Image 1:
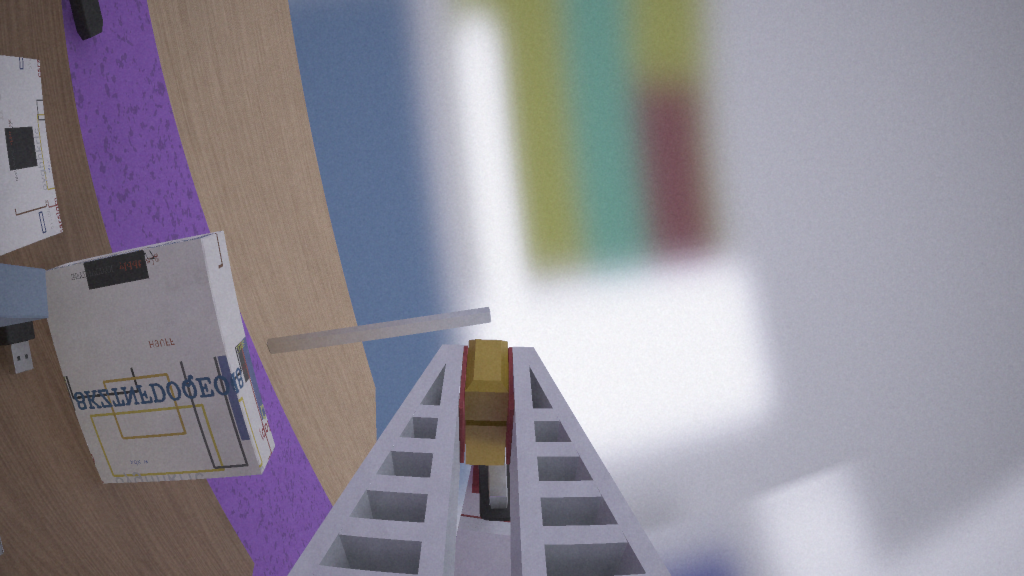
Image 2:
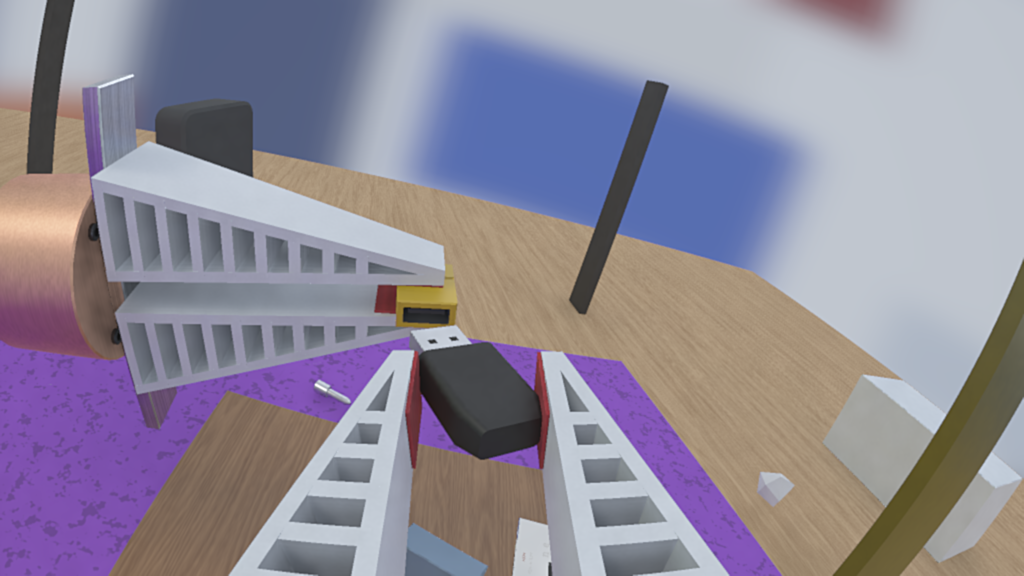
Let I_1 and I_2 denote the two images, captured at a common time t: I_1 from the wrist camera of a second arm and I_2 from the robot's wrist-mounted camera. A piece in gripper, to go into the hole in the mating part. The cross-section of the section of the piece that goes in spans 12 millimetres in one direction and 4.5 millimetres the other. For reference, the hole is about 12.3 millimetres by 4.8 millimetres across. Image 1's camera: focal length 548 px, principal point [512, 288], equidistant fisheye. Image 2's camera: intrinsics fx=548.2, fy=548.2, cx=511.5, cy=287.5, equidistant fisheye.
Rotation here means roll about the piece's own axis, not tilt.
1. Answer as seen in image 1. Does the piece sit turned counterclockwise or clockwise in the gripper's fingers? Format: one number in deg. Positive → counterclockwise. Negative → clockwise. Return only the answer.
9

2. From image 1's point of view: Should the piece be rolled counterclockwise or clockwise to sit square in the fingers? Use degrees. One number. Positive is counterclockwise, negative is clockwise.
-9
